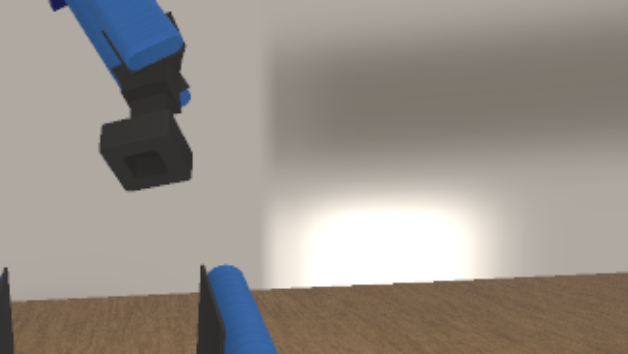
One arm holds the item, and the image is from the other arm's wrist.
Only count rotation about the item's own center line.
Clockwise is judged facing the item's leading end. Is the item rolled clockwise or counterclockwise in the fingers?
Counterclockwise

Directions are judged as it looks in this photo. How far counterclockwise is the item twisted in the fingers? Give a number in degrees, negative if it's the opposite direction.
13

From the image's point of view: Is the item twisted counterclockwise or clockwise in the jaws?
Counterclockwise

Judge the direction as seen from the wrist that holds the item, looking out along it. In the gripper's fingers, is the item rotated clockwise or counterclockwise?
Clockwise
